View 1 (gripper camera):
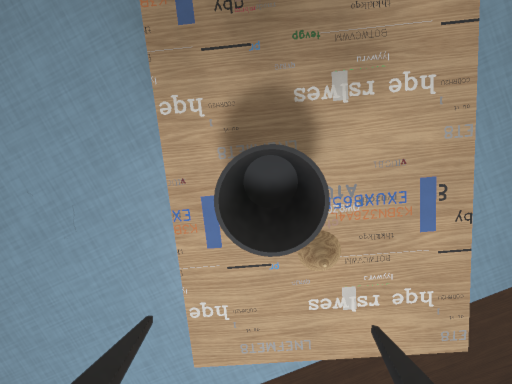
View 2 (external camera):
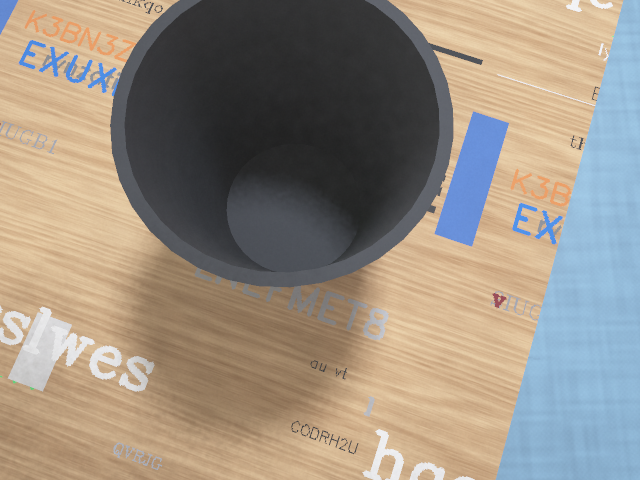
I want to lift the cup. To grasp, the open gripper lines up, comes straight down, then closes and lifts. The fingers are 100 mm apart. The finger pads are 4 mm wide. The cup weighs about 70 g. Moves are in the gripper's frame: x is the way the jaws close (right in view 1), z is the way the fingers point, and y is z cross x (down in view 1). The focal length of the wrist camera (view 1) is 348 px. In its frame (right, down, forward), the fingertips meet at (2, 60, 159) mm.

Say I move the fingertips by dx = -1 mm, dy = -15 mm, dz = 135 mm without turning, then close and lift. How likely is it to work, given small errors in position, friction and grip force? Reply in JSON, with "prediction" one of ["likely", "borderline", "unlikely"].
{"prediction": "likely"}

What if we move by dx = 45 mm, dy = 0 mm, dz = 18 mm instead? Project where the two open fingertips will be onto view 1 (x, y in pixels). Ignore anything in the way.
(251, 302) and (450, 310)

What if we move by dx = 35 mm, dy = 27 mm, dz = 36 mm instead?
(234, 328) and (409, 336)

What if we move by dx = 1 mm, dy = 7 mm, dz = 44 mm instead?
(179, 287) and (350, 294)
